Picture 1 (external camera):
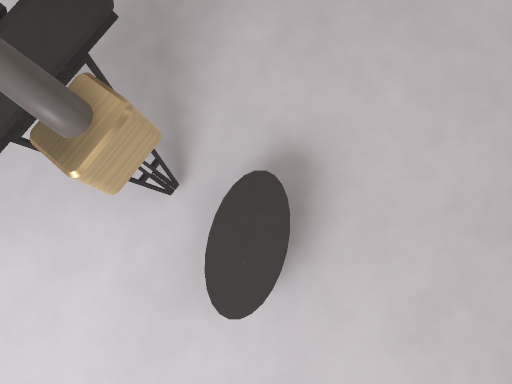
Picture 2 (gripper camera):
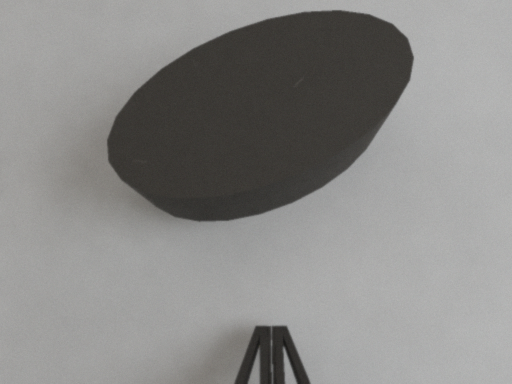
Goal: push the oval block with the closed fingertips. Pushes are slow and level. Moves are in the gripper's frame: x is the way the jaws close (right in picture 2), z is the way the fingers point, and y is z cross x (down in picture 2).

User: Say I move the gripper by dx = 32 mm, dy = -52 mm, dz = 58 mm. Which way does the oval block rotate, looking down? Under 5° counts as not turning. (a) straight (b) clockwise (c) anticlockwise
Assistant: c

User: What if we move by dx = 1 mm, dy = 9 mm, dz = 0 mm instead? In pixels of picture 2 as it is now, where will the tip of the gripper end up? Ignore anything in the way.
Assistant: (274, 345)
